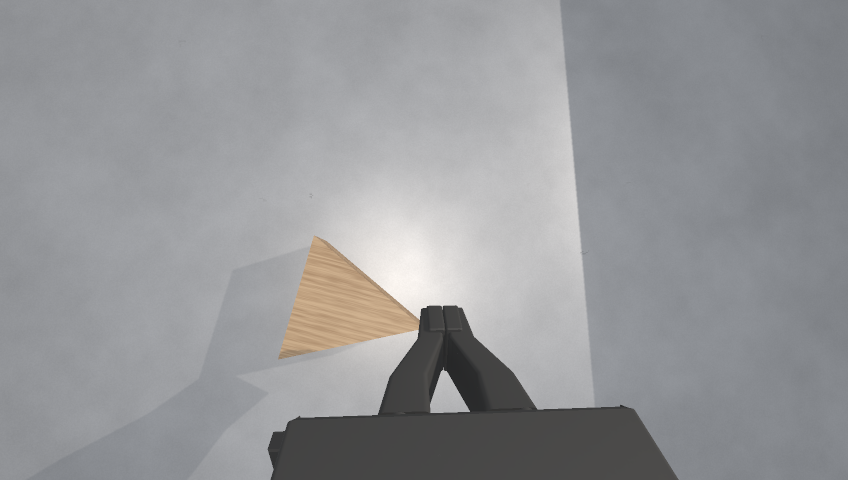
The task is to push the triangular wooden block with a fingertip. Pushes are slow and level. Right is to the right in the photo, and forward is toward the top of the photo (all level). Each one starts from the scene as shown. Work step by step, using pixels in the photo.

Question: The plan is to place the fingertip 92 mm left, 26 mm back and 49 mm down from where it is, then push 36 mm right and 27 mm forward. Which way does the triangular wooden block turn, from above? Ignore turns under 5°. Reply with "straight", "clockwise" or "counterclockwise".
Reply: Center of mass: [344, 304]
Path: [260, 364] to [329, 313]
Looking along the push, its line passes 1 mm left of the center of mass.
The fingertip meets that side 51° from head-on, so it slides along it, and the force ends up right of the center of mass.
That turns it counterclockwise.
Answer: counterclockwise

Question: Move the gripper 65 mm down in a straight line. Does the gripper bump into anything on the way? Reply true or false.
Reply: Path of the gripper's tip: [441, 326] to [430, 311]
Height above the table: 64 mm to -1 mm
After 29 mm, a finger hits the triangular wooden block at [417, 329].
Answer: true

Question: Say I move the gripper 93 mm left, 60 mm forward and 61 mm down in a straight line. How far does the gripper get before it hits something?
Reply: Path of the gripper's tip: [441, 326] to [270, 208]
Height above the table: 64 mm to 3 mm
After 57 mm, a finger hits the triangular wooden block at [350, 281].
Answer: About 57 mm

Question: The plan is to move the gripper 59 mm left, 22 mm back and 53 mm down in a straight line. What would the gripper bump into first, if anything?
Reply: Path of the gripper's tip: [441, 326] to [323, 355]
Height above the table: 64 mm to 11 mm
After 52 mm, a finger hits the triangular wooden block at [342, 345].
Answer: The triangular wooden block
